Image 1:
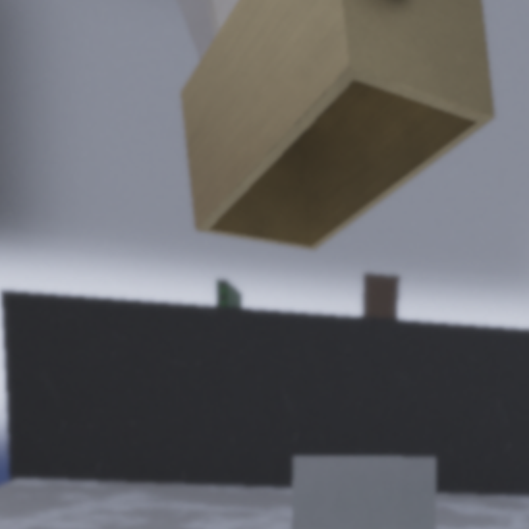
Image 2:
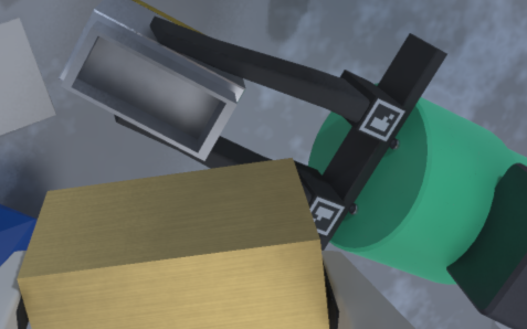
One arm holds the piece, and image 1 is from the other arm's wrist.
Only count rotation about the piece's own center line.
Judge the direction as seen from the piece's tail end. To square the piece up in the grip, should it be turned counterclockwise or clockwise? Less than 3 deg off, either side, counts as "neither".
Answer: clockwise
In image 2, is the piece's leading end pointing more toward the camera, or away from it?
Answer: away
